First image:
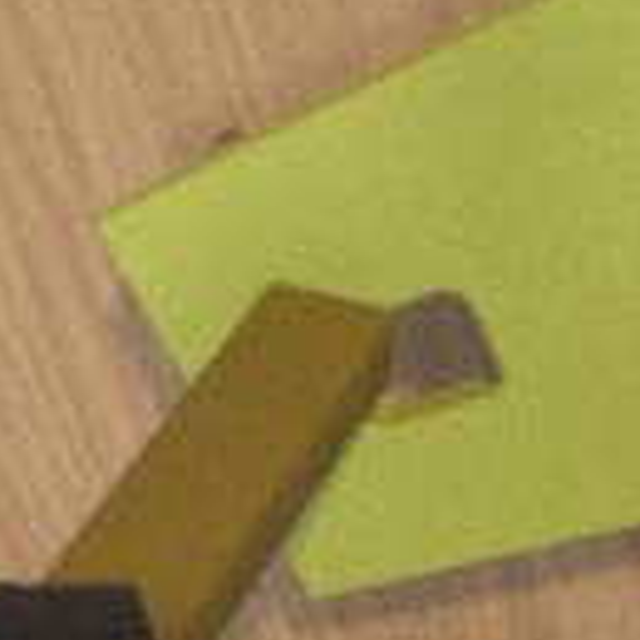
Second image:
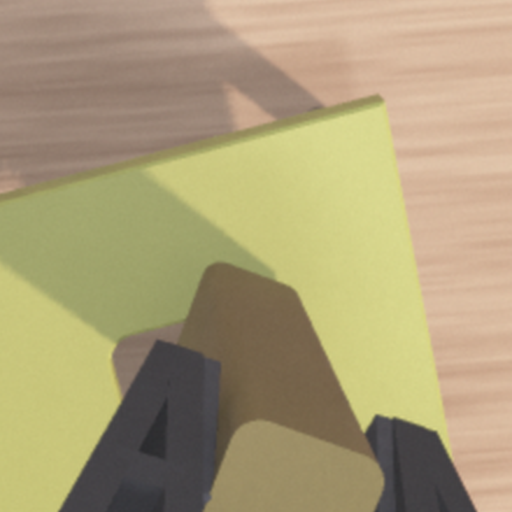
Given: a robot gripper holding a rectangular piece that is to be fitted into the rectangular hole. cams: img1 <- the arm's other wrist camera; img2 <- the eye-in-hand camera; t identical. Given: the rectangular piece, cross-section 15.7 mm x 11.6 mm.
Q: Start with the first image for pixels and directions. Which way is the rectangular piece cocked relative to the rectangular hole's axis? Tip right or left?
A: right
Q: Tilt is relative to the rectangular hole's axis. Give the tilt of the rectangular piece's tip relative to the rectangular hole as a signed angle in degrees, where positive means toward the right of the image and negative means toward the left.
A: +3°
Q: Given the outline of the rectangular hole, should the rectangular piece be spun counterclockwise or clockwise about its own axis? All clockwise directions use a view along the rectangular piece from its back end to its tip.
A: counterclockwise
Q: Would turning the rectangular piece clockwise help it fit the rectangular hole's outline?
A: No.
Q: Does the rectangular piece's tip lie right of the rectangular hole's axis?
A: no
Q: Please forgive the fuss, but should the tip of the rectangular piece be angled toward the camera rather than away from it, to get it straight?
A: No
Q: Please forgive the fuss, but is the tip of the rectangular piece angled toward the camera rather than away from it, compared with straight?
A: Yes
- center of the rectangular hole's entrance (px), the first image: (410, 365)
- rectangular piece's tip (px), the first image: (325, 339)
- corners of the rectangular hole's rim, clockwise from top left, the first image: (314, 338), (460, 284), (510, 392), (366, 437)
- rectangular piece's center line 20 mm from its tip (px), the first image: (249, 445)
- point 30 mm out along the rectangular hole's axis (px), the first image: (321, 524)
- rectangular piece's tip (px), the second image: (232, 339)
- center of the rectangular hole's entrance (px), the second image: (181, 401)
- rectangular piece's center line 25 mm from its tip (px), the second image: (243, 387)
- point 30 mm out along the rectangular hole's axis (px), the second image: (194, 491)
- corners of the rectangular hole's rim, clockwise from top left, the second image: (104, 343), (221, 313), (256, 457), (143, 485)
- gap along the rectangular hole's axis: 2 mm
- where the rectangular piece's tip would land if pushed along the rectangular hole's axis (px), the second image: (231, 333)
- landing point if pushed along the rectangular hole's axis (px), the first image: (332, 327)
